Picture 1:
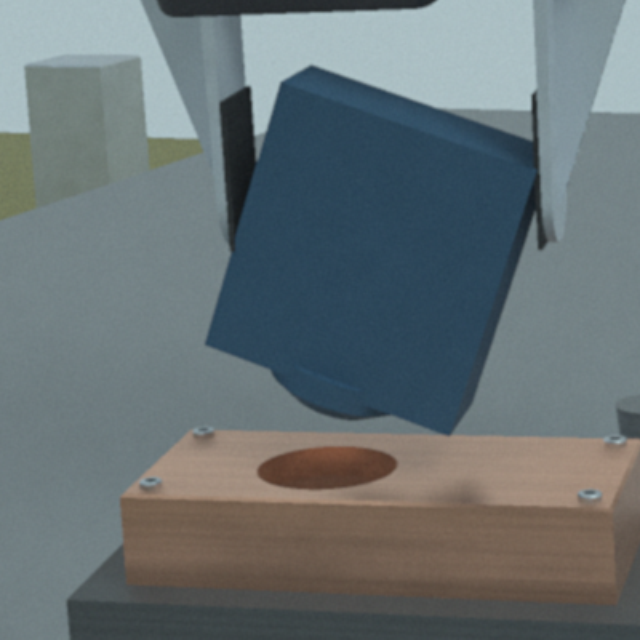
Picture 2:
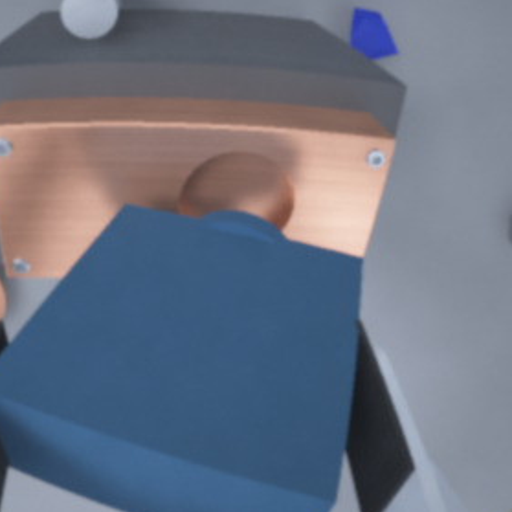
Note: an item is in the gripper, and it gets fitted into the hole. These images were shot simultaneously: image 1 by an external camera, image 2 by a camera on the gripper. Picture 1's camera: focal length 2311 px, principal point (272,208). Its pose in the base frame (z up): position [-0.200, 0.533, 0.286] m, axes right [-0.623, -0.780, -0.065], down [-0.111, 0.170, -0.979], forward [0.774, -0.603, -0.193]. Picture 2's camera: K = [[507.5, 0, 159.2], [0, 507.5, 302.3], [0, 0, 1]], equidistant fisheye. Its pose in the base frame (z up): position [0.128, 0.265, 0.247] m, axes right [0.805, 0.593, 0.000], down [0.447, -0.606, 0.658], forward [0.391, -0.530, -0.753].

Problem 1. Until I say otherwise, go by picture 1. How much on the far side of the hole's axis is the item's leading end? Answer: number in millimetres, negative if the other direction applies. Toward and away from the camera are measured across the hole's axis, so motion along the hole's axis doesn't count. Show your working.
Picture 1: leading end at (331,402), hole at (327,467)
Picture 2: leading end at (241,255), hole at (237,204)
Let g be the gap along the axis, d the offset away from picture 1's camera, and s the offset to the right in picture 1
s ≈ 1.8 mm
In picture 1 it looks 14.4 mm out along the axis: 0.95 g + 0.3 d = 14.4
In picture 2 it looks 12.9 mm out along the axis: 0.52 g + 0.86 d - 0.04 s = 12.9
Solving: g = 12.8 mm, d = 7.3 mm
So: +7.3
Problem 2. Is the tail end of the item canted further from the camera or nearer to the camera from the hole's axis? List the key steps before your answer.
If it were straight, the item would be seen about 74° from end-on
It's seen about 69° from end-on
Its tail end leans 74 - 69 = 5° nearer to the camera, so its leading end points further from the camera
So: Nearer
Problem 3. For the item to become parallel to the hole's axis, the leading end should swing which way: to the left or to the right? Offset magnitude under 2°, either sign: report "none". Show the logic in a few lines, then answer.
Leading end at (331,402)
50 mm back along its center line: (394,197)
If it were straight, that would be at (317,184)
The difference has a component of 75.4 px to the right
At about 4.55 px/mm, that's 75.4 / 4.55 = 16.6 mm
Its tail end leans asin(16.6 / 50) = 19° that way, so its leading end points to the left
So: Right
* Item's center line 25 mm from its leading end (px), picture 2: (215,317)
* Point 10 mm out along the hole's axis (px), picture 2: (242,224)
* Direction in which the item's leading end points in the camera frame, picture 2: [0.35, -0.61, 0.71]
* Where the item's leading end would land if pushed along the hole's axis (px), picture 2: (235,228)
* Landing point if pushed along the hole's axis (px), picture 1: (334,457)
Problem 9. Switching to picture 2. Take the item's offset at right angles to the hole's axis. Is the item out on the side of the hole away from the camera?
Yes
